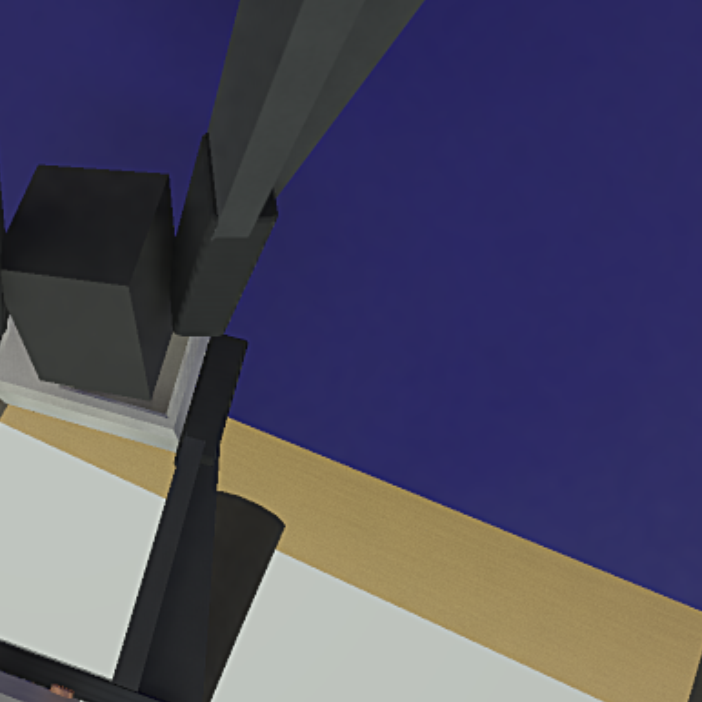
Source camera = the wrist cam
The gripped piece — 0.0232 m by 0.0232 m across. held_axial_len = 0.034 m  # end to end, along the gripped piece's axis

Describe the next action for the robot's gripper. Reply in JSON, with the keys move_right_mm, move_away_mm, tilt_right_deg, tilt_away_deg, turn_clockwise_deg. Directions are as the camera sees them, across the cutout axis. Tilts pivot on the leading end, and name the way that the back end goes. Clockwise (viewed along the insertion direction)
{"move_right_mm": 3.7, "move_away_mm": 7.0, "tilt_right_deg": 1, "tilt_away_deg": -19, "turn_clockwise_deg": 2}

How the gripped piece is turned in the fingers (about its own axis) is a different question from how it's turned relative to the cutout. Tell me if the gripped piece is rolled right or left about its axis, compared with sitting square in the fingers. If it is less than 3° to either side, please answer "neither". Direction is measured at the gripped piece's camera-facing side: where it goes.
Left

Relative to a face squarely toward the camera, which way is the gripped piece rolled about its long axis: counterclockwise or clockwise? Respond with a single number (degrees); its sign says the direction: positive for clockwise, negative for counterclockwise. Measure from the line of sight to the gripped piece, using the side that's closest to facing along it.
29

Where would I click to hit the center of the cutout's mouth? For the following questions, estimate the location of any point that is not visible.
(129, 349)

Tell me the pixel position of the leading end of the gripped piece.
(111, 342)

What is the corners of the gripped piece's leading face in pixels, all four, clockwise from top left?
(75, 290), (181, 304), (150, 401), (39, 380)

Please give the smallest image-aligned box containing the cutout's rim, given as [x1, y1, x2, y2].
[63, 287, 196, 413]

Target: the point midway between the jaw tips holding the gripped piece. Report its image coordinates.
(88, 298)

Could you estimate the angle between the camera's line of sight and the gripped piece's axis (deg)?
36

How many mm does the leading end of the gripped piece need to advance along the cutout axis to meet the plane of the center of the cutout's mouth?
31.4 mm

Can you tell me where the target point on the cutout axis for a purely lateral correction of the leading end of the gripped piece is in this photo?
(121, 306)

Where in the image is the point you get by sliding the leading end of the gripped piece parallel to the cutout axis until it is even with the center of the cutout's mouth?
(120, 378)

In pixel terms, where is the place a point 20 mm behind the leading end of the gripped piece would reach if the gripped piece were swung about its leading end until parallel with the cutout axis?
(102, 309)
